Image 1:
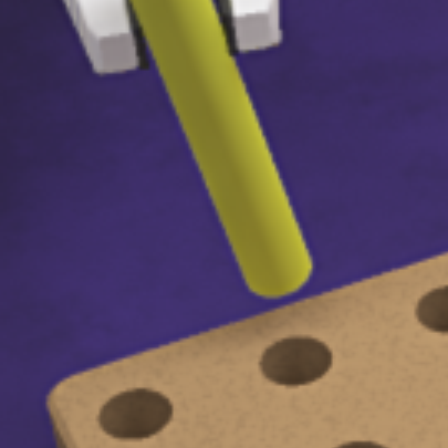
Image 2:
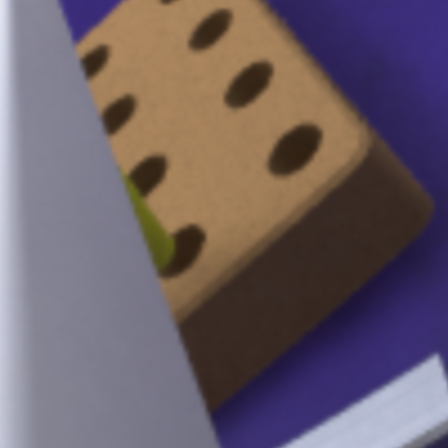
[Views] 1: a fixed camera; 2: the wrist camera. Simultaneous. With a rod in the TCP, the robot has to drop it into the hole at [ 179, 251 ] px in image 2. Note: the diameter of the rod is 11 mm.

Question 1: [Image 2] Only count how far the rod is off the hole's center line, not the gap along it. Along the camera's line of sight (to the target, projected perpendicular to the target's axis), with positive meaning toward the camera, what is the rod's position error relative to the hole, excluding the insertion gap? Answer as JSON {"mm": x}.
{"mm": 10}

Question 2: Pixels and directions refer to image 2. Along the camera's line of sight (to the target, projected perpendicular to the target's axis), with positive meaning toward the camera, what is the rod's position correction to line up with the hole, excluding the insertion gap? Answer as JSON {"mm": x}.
{"mm": -10}

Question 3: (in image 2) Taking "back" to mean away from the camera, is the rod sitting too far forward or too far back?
too far forward

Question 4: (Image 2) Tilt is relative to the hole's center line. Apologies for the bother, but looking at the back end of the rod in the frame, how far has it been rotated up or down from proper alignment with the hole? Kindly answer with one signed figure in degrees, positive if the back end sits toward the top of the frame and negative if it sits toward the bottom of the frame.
+11.1°

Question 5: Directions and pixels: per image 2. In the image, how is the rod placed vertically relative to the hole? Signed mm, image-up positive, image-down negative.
-5 mm

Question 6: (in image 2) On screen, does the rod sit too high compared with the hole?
No
